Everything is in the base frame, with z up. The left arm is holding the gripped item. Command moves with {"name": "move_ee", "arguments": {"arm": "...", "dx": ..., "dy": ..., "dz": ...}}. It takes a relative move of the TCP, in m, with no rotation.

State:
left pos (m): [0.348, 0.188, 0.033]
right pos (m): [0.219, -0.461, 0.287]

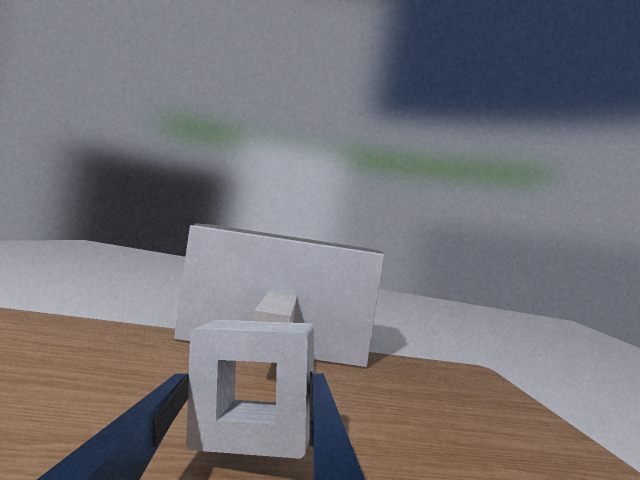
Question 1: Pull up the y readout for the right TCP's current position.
-0.461
